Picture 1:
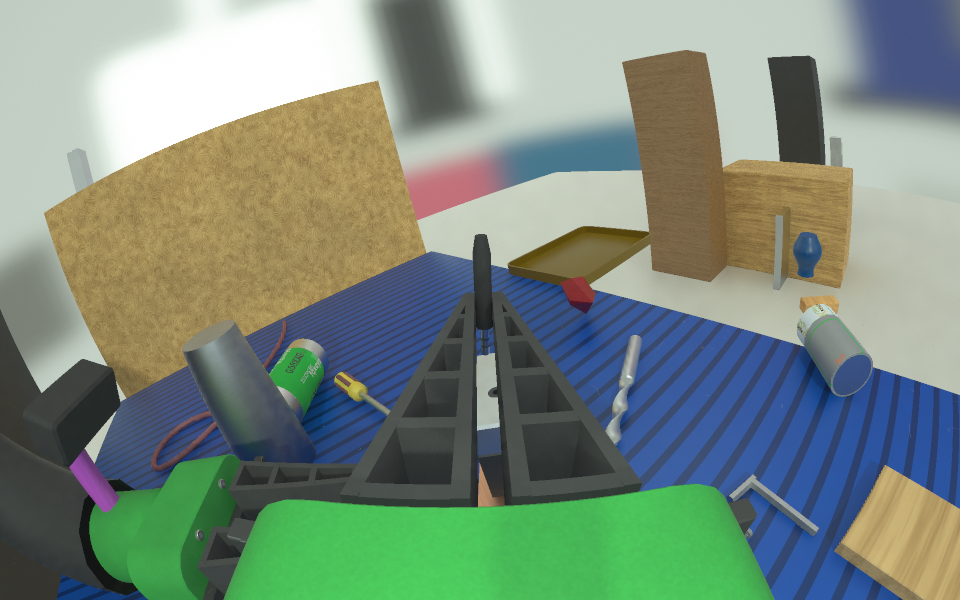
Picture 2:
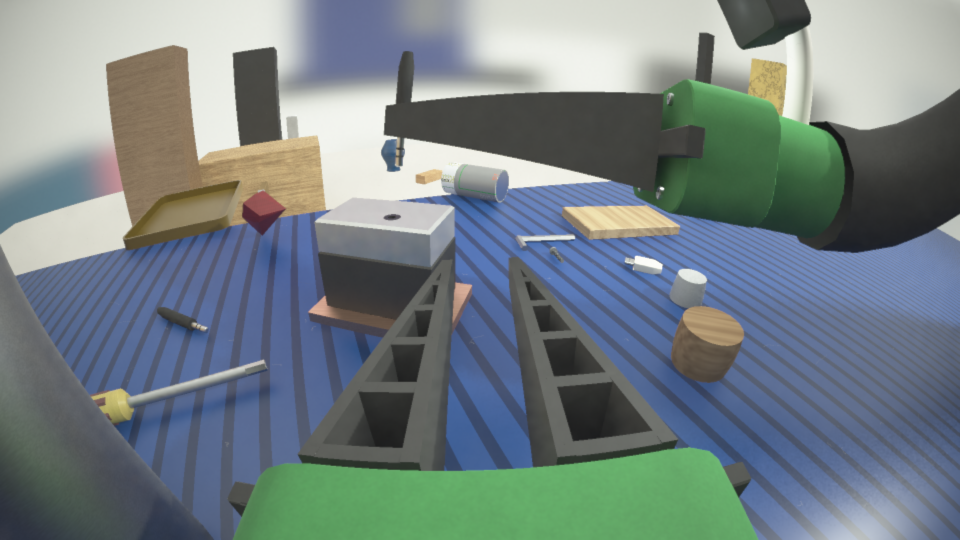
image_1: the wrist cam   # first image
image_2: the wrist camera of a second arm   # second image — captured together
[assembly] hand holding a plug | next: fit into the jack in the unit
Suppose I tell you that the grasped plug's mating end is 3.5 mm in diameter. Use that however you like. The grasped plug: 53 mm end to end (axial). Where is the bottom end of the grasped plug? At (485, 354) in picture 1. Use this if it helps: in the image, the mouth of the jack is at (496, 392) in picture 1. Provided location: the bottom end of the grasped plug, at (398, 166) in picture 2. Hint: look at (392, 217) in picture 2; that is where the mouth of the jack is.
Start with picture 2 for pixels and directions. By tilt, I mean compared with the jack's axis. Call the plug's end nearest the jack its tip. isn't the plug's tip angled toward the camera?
yes

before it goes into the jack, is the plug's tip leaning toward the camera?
yes

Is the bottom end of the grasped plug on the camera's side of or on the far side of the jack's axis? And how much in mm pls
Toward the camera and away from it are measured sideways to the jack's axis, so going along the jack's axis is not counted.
camera's side, 1.5 mm

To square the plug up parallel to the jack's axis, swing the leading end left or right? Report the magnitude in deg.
right, 5°

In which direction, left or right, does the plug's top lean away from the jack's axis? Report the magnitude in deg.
right, 5°
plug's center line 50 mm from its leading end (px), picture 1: (481, 243)
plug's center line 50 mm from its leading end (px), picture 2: (407, 58)
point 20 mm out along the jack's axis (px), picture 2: (389, 176)
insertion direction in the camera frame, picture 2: [-0.03, 0.89, 0.46]
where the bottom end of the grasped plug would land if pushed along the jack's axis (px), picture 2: (401, 217)
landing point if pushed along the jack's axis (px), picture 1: (497, 397)
